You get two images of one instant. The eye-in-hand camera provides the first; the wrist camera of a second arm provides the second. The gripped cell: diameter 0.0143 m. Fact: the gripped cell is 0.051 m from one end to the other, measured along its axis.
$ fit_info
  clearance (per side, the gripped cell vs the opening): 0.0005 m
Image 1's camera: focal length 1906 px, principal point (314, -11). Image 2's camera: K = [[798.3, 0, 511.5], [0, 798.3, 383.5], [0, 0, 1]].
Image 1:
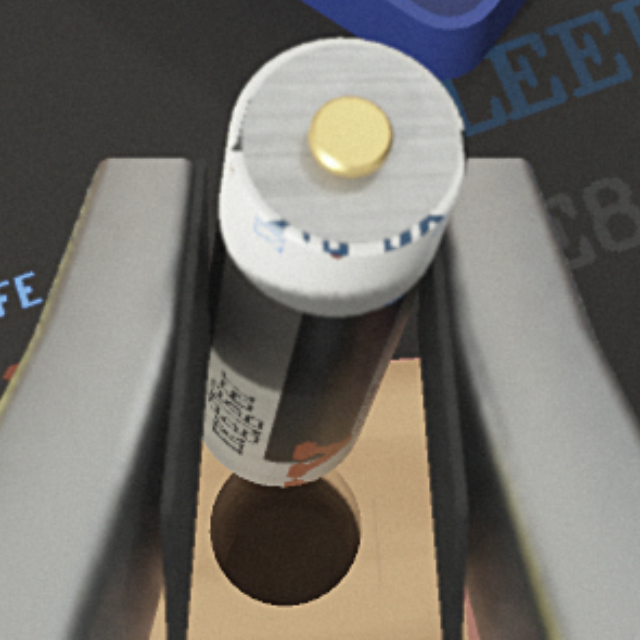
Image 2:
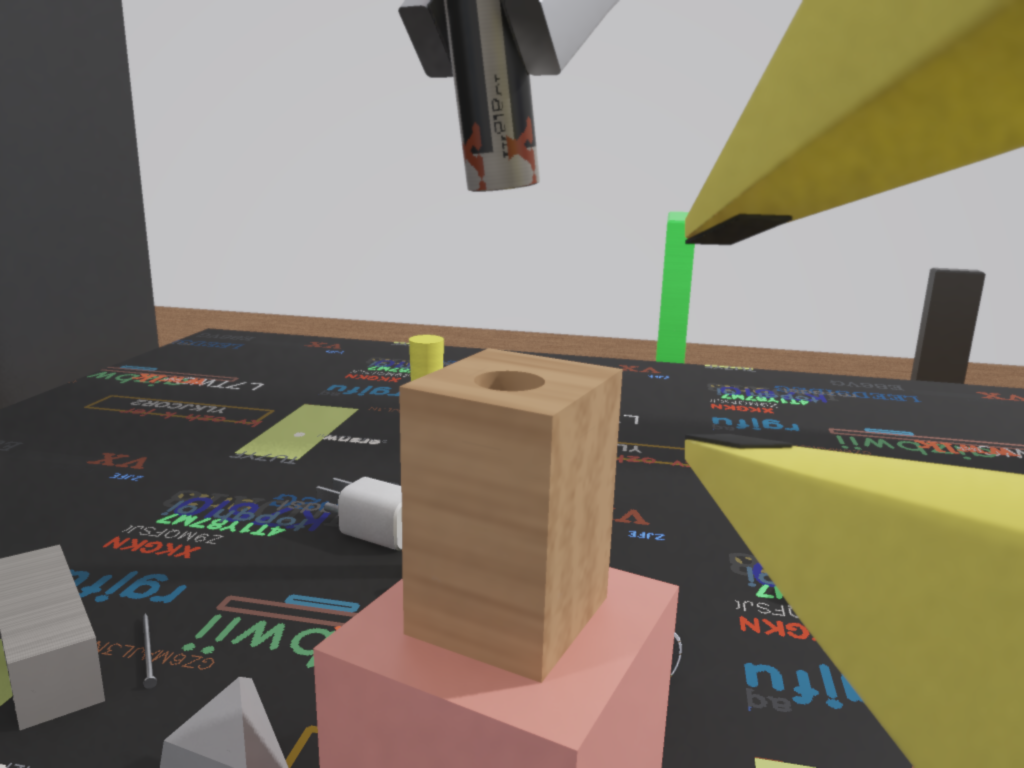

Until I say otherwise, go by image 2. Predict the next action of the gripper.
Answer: Swing the gripped cell's rear end 8 deg to the right, pivoting on its tip. Move the gripped cell 2.0 mm to the right and 3.3 mm further from the camera. Then guide it straight in.
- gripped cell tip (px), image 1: (279, 401)
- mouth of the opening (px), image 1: (285, 527)
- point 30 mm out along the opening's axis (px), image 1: (280, 471)
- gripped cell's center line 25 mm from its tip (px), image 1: (308, 291)
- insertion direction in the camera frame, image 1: [0.00, 0.41, 0.91]
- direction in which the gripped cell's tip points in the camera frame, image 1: [-0.10, 0.50, 0.86]
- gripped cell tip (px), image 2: (503, 187)
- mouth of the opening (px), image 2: (509, 380)
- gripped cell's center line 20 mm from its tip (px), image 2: (491, 77)
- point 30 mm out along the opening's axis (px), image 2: (513, 238)
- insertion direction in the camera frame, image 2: [-0.02, 0.96, 0.29]
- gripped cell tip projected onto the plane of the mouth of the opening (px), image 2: (499, 384)
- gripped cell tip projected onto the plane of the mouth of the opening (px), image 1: (286, 487)
